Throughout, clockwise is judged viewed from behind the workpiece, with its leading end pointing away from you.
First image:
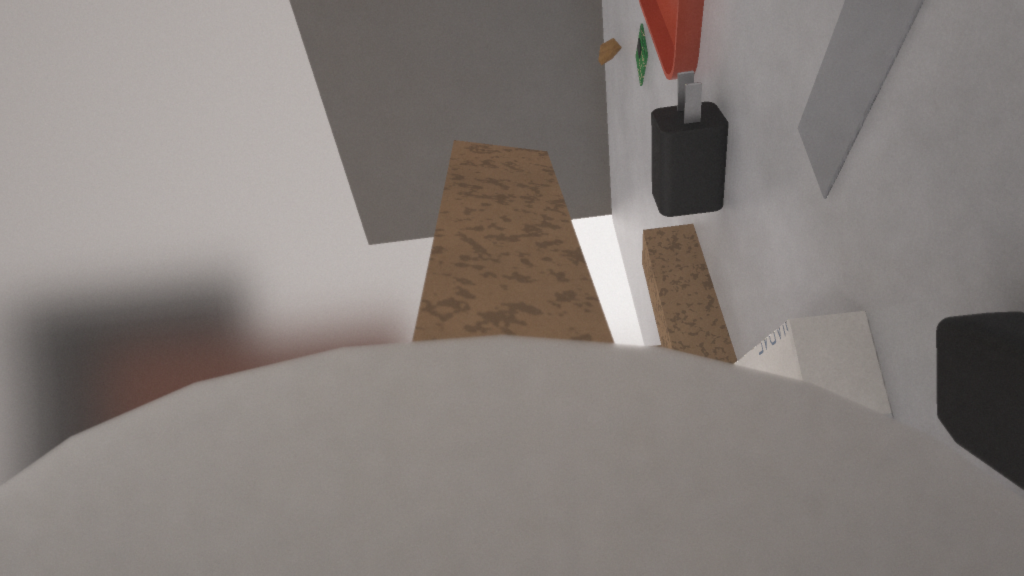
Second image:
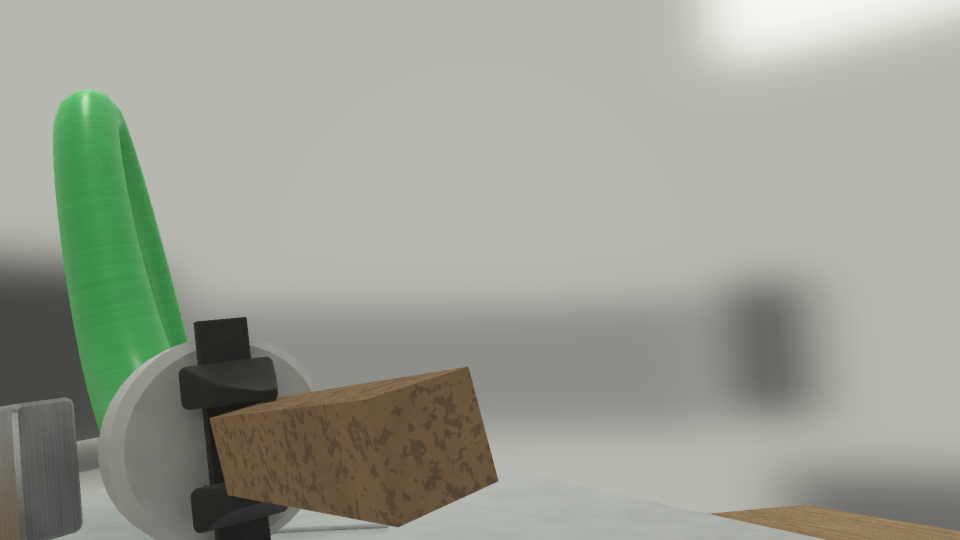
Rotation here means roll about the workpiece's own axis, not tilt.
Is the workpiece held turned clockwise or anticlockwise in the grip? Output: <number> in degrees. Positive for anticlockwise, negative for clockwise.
-7
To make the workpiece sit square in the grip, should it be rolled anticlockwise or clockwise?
Anticlockwise
